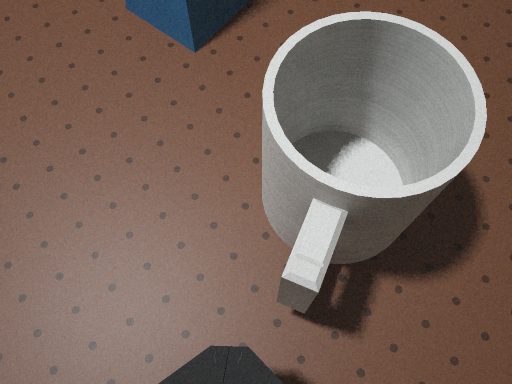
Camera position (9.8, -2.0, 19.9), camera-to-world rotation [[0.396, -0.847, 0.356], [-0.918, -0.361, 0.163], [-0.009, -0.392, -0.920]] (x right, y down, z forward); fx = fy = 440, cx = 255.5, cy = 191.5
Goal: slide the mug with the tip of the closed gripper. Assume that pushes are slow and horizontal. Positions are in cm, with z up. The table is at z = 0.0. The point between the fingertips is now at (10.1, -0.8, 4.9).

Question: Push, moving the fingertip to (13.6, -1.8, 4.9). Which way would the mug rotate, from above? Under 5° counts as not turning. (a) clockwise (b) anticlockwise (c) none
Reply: c
